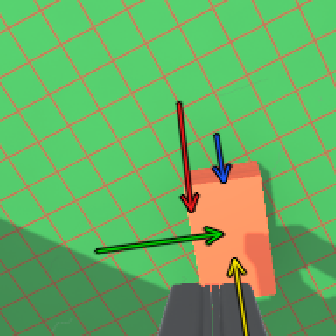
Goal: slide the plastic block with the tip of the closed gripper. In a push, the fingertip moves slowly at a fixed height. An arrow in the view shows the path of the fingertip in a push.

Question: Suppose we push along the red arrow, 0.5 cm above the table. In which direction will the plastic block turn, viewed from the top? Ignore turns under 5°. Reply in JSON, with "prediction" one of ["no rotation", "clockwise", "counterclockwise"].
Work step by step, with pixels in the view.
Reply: The push goes from [179, 103] to [191, 210].
In the view, it goes mostly down.
The center of mass is at [230, 232]. Projected to the push's height, it's at [230, 227].
The push's line passes left of the center of mass.
Pushing down, left of the center of mass, turns it counterclockwise.
Answer: {"prediction": "counterclockwise"}
